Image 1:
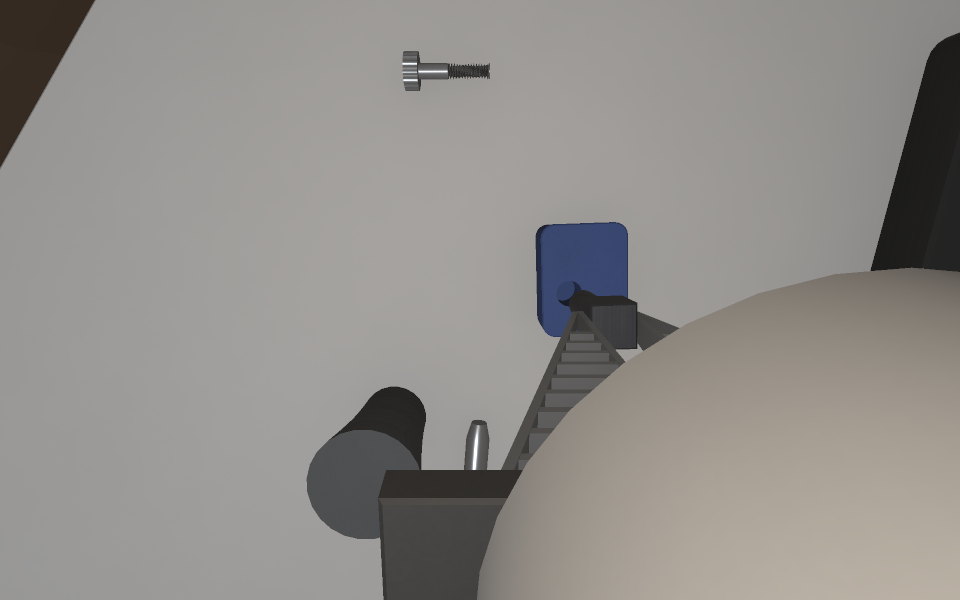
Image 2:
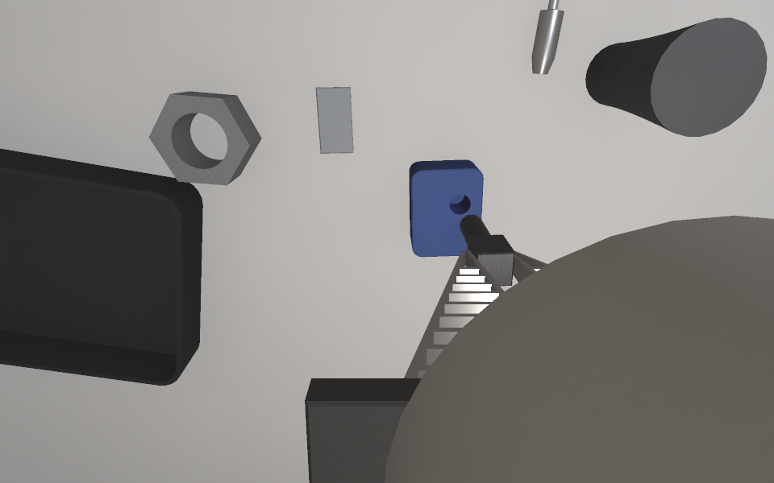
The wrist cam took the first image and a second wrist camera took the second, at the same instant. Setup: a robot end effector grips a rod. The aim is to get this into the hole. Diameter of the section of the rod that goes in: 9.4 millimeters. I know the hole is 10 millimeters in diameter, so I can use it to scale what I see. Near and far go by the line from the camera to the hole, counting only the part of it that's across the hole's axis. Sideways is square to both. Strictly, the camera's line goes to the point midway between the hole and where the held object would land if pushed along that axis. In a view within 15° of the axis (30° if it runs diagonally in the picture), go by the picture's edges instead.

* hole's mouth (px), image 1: [569, 293]
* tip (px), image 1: [583, 304]
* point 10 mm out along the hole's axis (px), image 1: [573, 297]
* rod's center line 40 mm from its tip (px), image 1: [612, 326]
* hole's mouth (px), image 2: [460, 204]
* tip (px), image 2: [471, 225]
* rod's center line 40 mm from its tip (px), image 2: [493, 268]
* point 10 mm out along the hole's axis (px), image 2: [463, 211]
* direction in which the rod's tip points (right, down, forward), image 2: [0.00, -0.37, 0.93]
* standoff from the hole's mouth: 27.9 mm
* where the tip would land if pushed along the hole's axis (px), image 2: [460, 204]
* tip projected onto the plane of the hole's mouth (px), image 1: [569, 293]
